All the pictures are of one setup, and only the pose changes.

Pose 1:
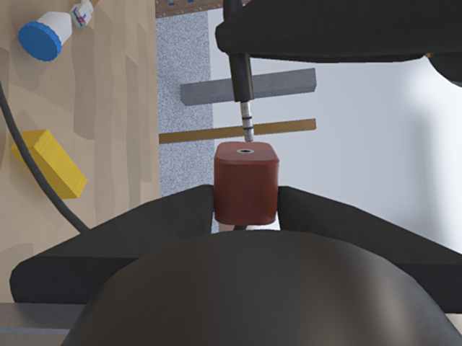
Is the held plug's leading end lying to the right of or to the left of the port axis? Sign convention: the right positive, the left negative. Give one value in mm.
1.4

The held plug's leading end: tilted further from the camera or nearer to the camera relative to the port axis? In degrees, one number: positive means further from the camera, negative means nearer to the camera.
0

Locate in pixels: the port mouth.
(245, 151)

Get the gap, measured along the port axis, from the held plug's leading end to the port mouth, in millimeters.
4.5 mm

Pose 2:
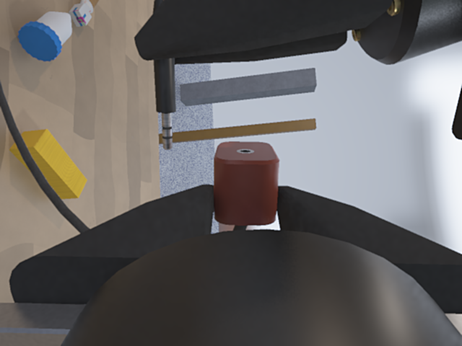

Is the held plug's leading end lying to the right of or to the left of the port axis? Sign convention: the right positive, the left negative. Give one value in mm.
-28.7

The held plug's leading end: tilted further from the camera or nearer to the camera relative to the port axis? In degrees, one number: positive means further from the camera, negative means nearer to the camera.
4

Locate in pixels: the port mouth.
(245, 151)

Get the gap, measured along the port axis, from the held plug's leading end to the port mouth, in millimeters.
0.2 mm

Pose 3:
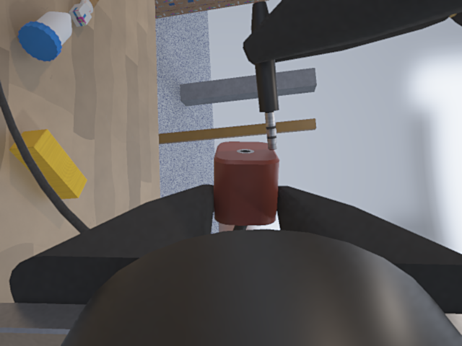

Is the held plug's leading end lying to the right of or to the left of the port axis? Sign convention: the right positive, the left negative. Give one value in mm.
10.0

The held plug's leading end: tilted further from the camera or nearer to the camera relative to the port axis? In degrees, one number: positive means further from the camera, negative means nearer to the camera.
-1

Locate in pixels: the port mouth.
(245, 151)

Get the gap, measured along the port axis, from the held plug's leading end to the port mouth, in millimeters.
0.8 mm

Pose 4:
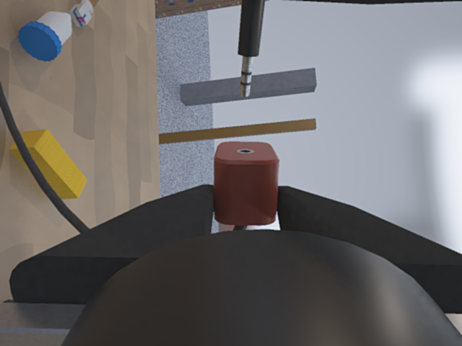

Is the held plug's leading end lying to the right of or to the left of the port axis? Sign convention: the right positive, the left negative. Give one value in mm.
-0.9

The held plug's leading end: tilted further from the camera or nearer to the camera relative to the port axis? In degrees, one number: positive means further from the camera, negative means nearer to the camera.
17

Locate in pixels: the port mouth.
(245, 151)

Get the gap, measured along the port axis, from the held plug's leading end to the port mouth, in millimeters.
19.7 mm

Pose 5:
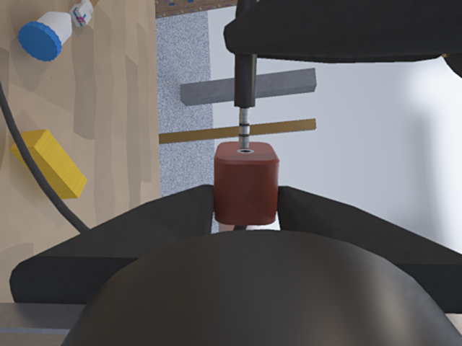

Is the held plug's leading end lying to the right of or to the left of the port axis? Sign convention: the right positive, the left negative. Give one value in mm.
-0.7

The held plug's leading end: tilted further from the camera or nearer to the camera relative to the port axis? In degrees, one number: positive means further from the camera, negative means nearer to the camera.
0

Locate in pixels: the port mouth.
(245, 151)

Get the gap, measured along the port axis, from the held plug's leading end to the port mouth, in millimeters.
2.8 mm

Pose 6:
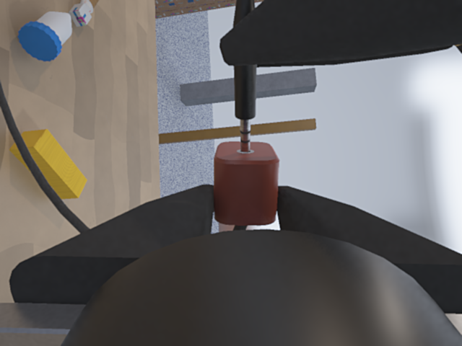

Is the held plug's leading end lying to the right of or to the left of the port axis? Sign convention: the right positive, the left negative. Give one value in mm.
-0.1

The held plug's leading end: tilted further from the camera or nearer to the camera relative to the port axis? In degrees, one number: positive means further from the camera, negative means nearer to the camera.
20

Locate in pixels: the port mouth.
(245, 151)

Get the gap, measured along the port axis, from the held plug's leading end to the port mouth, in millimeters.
0.6 mm

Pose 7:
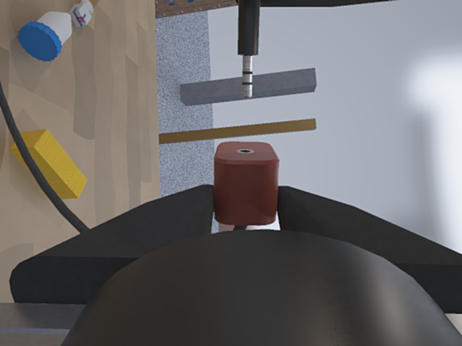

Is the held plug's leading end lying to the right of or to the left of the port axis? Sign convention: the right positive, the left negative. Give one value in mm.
0.0

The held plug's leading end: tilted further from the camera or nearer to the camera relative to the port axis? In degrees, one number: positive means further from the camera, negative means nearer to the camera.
0

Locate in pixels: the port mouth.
(245, 151)

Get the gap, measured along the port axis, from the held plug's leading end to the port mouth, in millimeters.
19.3 mm

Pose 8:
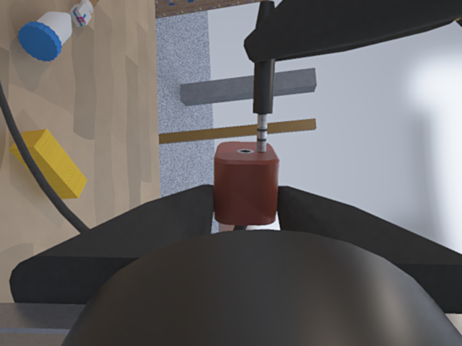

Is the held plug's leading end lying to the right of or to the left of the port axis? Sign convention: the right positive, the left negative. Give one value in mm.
5.7

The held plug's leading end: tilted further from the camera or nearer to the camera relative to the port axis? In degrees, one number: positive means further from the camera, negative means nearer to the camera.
0

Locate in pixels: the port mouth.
(245, 151)

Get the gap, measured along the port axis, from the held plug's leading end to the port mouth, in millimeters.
0.1 mm
